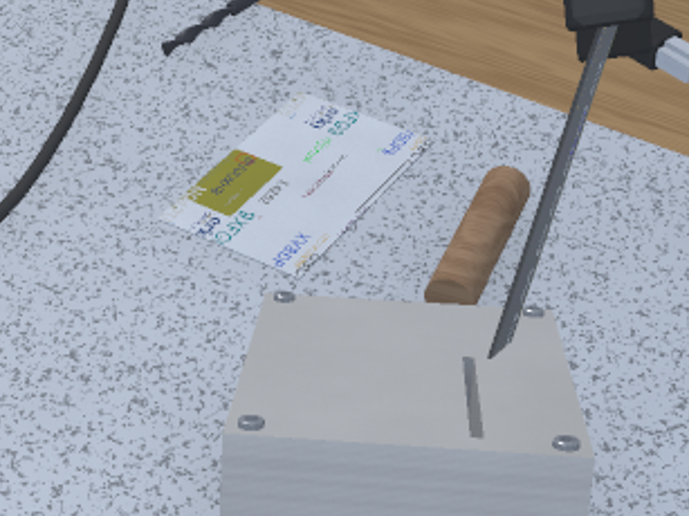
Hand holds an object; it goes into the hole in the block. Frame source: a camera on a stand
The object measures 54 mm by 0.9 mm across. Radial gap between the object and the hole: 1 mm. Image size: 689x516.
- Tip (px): [500, 349]
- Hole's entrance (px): [472, 394]
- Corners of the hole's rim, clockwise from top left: [462, 356], [474, 357], [483, 438], [470, 437]
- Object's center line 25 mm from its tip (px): [536, 240]
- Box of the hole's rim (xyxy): [462, 356, 483, 438]
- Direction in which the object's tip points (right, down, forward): [-0.29, 0.94, 0.17]
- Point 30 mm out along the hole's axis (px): [483, 267]
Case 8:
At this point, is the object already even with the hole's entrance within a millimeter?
No
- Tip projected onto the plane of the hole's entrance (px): [494, 411]
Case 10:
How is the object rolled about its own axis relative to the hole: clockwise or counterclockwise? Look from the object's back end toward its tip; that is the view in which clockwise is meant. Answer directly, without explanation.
Clockwise
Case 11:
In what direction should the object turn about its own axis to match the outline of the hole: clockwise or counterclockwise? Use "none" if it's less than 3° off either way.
Counterclockwise
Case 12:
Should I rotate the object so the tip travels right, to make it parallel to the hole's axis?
Yes
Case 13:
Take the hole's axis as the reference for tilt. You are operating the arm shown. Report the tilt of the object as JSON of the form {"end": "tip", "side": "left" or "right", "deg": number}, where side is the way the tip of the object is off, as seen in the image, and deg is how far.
{"end": "tip", "side": "left", "deg": 13.2}
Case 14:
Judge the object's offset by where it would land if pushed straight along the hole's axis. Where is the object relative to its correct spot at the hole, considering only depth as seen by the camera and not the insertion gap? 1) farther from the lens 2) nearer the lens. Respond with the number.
2
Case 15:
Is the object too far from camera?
No
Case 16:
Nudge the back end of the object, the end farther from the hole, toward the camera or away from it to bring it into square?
Toward the camera
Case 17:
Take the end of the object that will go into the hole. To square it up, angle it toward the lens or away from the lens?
Away from the lens
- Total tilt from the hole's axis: 17.6°
